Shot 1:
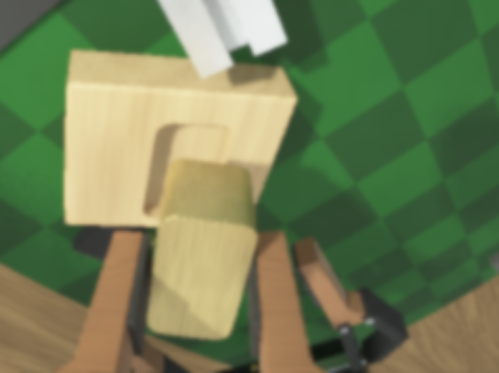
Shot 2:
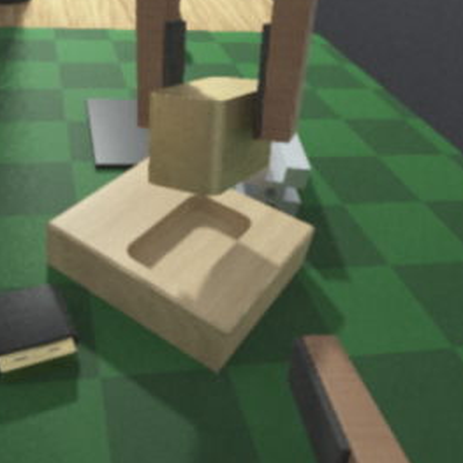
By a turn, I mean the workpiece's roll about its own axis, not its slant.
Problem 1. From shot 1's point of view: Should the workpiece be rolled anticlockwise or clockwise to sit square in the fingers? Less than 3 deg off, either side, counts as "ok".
anticlockwise

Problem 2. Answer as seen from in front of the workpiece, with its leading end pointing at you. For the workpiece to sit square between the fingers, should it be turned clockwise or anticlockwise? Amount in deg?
clockwise, 10 deg

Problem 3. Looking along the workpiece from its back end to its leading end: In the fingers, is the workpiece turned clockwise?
yes
